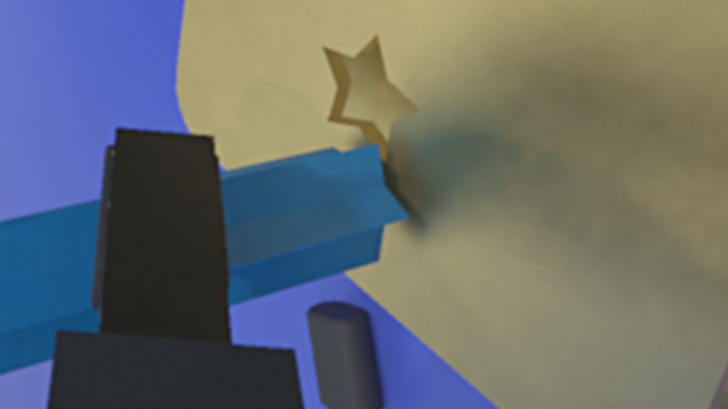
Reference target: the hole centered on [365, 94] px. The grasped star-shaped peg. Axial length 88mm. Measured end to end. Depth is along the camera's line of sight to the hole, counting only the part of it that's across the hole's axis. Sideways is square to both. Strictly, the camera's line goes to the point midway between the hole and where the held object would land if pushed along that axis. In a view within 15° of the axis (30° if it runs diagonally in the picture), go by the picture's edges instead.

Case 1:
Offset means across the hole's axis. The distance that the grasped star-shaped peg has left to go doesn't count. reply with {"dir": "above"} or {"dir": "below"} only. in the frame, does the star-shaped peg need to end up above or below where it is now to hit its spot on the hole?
{"dir": "above"}

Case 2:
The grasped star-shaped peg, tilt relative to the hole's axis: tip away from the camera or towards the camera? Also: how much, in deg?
towards, 4°

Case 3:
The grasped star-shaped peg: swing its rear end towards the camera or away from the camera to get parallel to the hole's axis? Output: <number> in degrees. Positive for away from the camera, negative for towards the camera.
-4

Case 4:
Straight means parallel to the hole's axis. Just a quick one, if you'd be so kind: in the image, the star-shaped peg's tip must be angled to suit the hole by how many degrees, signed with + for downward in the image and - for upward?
-7°
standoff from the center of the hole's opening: 4 mm
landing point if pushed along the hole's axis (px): [380, 190]
